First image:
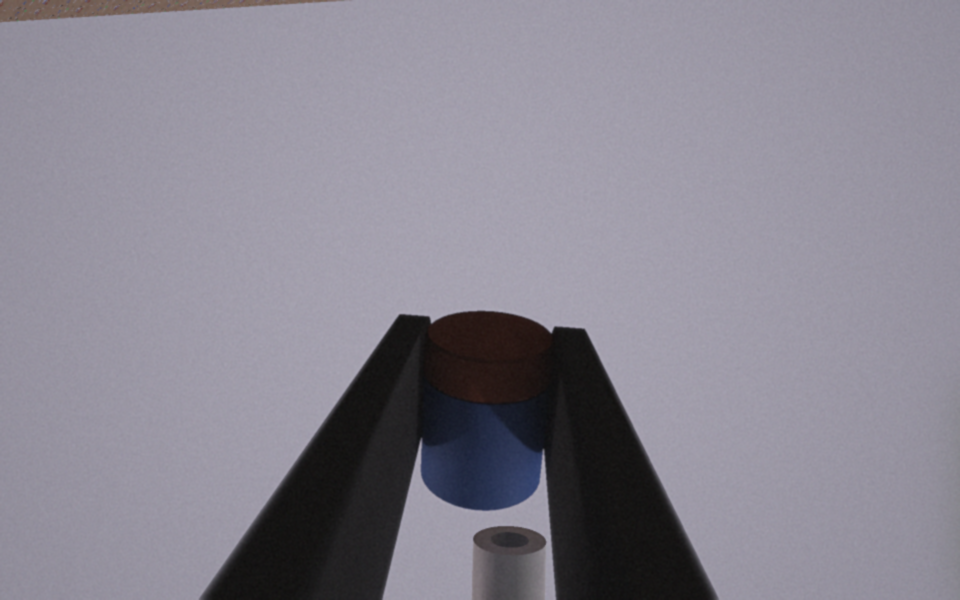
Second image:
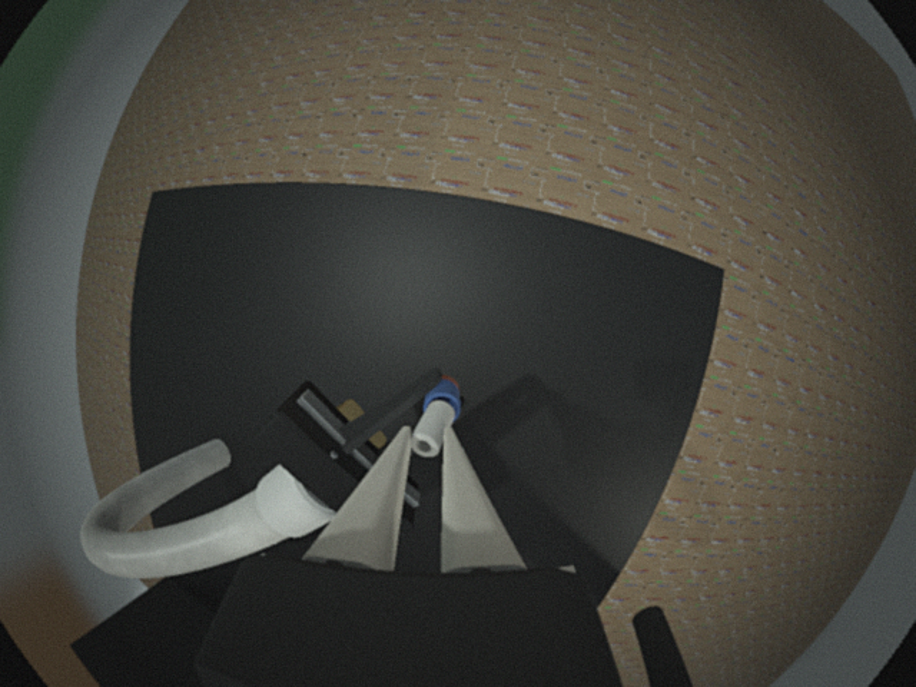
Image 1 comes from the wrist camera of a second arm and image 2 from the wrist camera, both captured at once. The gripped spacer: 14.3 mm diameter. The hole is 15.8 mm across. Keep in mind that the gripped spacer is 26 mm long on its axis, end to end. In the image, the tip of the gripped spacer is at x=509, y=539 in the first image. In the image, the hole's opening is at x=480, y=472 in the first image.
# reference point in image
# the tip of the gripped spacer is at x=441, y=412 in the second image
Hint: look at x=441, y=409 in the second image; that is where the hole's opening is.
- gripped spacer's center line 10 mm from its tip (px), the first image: x=508, y=590
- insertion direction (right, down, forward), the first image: [0.06, -0.94, -0.33]
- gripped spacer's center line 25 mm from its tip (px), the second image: x=424, y=444
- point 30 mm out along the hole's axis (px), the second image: x=440, y=437
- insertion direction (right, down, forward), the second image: [-0.02, -0.29, 0.96]
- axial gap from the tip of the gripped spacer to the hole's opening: 18.9 mm
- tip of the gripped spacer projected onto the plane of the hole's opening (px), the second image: x=442, y=395
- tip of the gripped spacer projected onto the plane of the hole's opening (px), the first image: x=517, y=457
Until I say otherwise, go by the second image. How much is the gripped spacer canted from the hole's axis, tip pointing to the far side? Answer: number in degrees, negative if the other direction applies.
-11
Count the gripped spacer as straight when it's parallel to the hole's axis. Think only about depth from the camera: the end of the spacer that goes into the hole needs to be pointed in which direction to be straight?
Away from the camera
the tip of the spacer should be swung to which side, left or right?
left
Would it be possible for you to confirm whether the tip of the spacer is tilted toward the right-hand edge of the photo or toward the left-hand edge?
It is tilted toward the right-hand edge.
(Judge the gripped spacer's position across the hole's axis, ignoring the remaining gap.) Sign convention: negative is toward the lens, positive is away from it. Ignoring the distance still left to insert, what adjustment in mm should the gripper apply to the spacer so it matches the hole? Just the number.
8.6
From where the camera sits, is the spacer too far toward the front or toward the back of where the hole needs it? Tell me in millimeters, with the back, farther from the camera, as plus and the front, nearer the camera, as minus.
-8.6 mm
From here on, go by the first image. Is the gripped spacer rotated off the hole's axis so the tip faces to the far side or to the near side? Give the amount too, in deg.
far side, 19 degrees
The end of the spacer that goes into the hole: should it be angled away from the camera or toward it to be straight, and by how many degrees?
Toward the camera, 19°
